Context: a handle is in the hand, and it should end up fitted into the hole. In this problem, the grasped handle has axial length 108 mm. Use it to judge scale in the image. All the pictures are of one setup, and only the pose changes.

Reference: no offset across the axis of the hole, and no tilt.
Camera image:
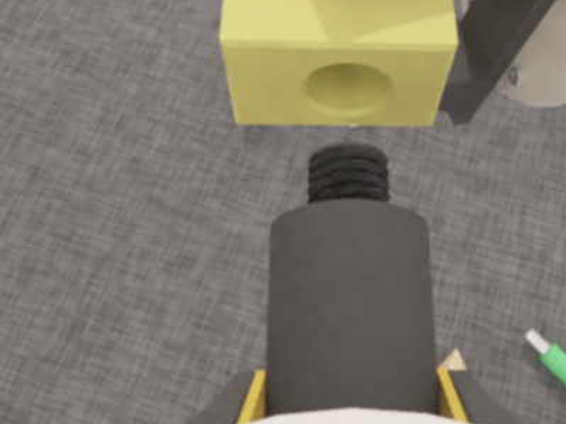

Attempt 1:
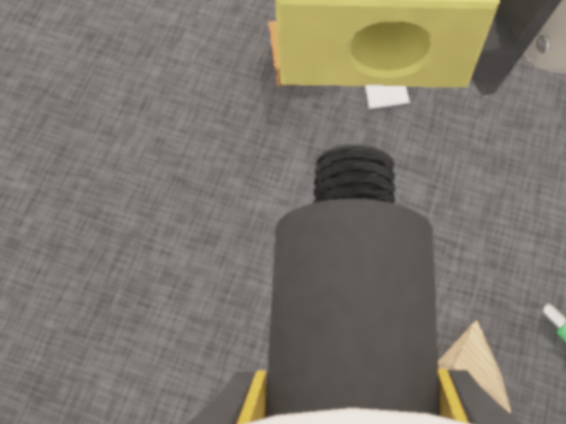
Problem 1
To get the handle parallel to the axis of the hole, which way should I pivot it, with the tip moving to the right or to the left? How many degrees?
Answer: Left, 1°
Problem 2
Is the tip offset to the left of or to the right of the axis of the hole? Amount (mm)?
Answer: Left, 8.3 mm
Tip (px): (354, 162)
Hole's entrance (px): (390, 51)

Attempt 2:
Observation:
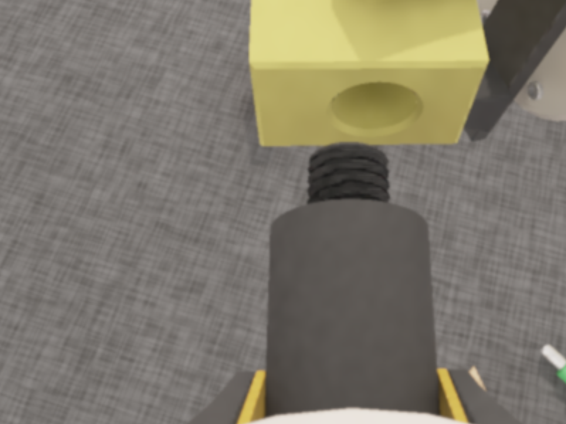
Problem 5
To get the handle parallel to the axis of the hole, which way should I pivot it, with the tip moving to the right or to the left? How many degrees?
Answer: Left, 2°
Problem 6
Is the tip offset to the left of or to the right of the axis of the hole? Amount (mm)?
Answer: Left, 6.0 mm
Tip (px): (348, 159)
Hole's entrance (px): (374, 111)

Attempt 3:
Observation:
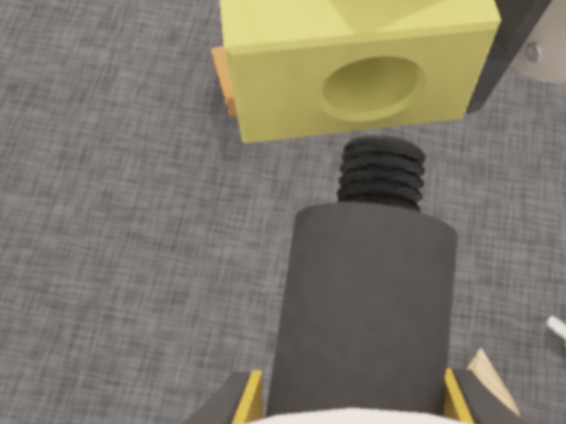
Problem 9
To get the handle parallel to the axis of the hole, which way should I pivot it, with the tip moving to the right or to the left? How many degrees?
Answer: Left, 17°
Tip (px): (384, 151)
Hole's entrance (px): (371, 91)

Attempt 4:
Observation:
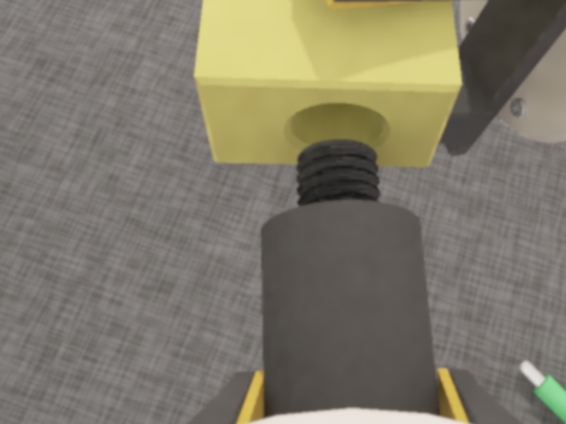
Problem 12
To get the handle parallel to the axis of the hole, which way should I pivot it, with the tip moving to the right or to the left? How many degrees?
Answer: Right, 3°
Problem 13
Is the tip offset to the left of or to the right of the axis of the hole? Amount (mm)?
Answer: Left, 0.1 mm
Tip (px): (336, 156)
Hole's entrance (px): (336, 132)

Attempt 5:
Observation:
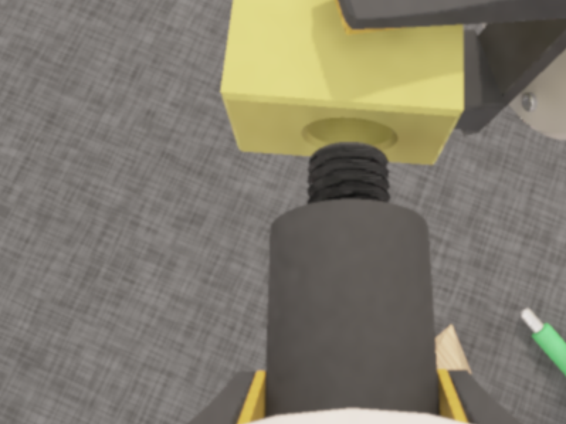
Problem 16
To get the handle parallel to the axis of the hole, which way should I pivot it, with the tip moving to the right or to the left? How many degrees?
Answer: Right, 4°
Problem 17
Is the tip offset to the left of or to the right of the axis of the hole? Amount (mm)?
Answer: 0.0 mm
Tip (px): (348, 159)
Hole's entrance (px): (349, 136)

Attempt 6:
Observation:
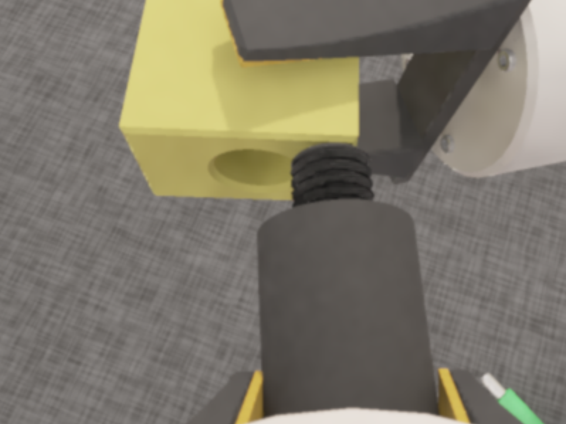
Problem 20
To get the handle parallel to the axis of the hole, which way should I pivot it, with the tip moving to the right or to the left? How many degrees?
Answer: Right, 6°
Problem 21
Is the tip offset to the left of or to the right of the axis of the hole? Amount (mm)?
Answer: Right, 14.7 mm
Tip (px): (329, 161)
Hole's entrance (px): (256, 172)

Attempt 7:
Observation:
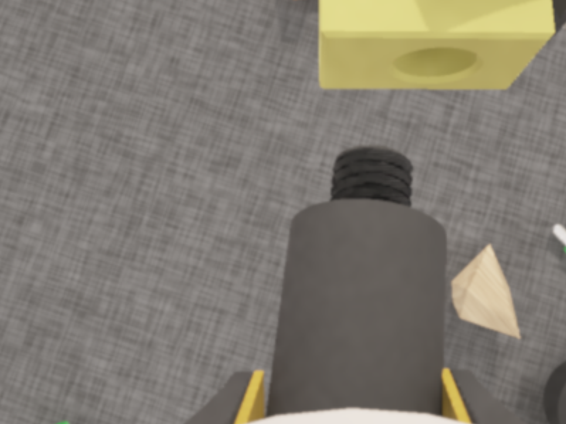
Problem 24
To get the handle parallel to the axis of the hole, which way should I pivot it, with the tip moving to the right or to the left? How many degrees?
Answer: Left, 4°
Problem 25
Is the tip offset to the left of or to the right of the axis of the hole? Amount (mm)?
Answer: Left, 13.4 mm
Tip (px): (373, 164)
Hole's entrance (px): (435, 66)
